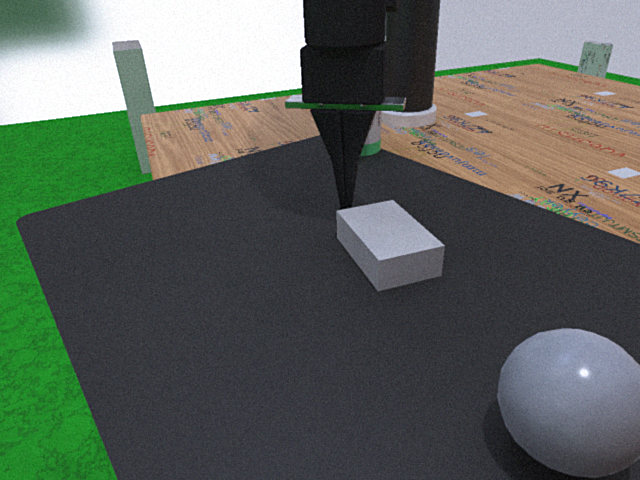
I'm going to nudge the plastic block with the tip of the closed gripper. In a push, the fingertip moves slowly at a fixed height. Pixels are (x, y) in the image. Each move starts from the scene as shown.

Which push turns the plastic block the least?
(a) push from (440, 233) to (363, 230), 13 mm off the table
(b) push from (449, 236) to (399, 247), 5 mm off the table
(b)
